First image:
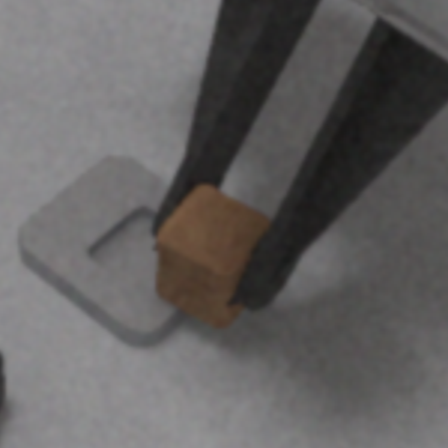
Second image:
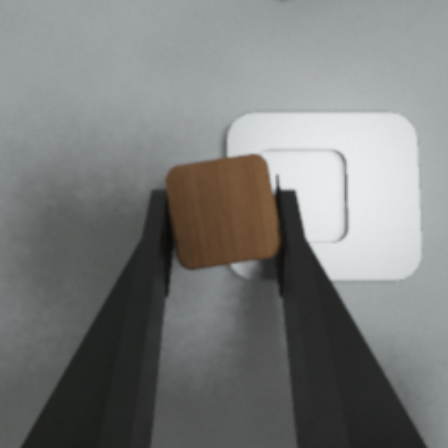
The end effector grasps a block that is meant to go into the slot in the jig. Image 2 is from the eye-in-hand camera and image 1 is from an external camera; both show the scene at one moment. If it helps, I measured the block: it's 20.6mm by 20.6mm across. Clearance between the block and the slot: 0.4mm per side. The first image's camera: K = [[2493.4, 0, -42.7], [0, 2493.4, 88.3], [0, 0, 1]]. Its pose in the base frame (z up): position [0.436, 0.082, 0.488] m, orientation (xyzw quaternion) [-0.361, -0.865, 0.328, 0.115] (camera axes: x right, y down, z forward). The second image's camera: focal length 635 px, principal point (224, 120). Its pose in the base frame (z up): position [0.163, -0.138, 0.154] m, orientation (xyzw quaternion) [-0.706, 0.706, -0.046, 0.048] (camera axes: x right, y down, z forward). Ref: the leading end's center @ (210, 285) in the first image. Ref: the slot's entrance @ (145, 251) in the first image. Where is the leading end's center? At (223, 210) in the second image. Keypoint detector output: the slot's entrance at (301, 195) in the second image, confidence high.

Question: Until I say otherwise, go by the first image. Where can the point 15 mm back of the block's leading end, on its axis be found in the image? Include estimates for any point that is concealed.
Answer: (213, 247)

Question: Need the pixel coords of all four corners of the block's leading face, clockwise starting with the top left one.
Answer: (198, 239), (267, 277), (223, 331), (154, 293)

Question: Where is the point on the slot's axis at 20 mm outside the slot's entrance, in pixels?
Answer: (146, 200)

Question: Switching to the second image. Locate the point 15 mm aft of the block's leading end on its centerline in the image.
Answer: (223, 210)

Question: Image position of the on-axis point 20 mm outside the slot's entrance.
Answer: (313, 193)

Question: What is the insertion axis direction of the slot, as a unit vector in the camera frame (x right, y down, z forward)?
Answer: [0.00, 0.13, 0.99]

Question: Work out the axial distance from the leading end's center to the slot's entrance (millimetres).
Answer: 0.1

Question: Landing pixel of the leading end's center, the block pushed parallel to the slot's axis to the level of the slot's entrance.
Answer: (223, 210)

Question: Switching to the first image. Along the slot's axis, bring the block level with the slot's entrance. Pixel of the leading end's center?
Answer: (210, 285)

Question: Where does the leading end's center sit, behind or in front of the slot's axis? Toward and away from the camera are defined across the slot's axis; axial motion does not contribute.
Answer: In front

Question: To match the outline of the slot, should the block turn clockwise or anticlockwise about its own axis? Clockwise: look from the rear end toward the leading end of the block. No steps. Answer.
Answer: Clockwise

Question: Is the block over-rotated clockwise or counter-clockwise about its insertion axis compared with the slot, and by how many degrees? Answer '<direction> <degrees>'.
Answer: counter-clockwise 9

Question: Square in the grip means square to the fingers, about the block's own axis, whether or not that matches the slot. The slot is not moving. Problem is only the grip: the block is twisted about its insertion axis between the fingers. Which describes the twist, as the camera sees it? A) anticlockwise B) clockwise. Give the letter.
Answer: A

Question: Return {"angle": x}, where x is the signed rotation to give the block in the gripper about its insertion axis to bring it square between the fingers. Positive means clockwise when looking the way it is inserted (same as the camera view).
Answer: {"angle": 9}
